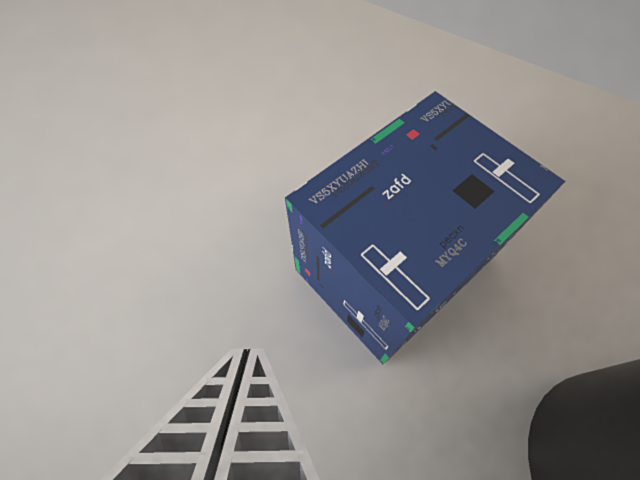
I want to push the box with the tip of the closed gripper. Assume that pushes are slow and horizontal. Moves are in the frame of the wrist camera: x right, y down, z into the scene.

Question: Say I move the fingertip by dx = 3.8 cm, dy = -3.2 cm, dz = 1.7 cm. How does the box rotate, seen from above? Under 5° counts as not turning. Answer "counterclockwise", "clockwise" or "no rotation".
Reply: no rotation

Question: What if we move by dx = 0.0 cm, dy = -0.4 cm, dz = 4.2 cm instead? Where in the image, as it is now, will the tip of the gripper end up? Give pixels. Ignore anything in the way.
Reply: (267, 321)

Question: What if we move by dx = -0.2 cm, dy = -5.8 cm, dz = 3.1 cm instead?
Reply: (259, 187)

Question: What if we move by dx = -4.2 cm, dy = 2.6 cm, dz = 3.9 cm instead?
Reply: (165, 395)

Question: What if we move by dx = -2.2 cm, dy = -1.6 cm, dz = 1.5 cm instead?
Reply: (195, 302)
